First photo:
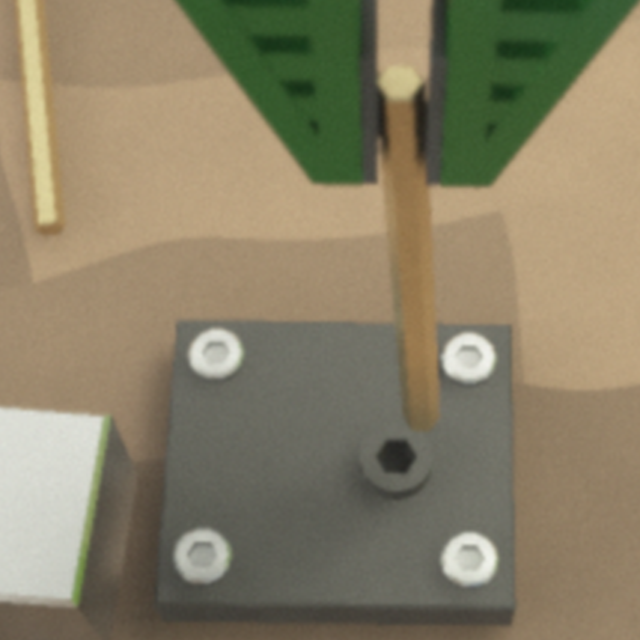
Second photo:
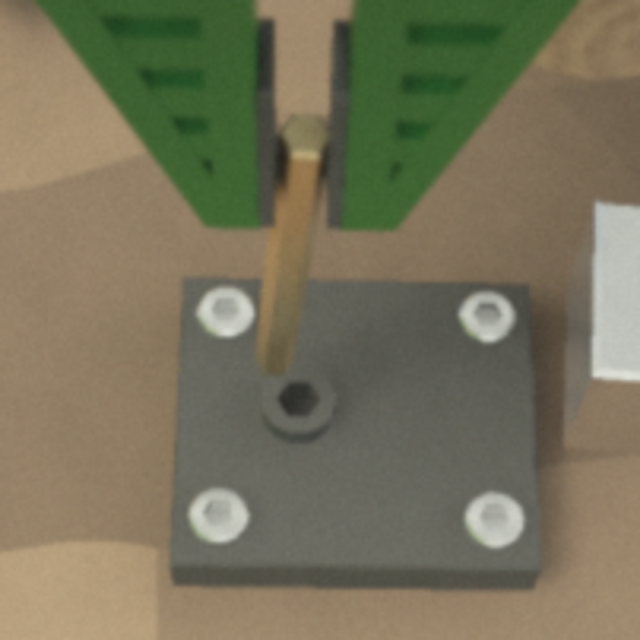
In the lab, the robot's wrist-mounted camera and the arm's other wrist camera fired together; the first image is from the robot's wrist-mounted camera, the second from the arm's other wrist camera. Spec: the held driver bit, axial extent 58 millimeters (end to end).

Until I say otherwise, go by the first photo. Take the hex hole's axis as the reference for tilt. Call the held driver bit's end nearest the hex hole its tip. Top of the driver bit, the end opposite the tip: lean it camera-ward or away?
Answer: Camera-ward
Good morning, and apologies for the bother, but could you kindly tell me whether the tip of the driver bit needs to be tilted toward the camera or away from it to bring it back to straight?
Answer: Away
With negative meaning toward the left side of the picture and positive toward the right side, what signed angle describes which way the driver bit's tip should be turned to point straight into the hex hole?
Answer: -3.1°
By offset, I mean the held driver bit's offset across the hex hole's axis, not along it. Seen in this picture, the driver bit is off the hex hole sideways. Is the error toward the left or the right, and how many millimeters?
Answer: Toward the right, 2.7 mm
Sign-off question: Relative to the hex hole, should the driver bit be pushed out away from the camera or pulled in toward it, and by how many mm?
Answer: In toward the camera, 0.6 mm
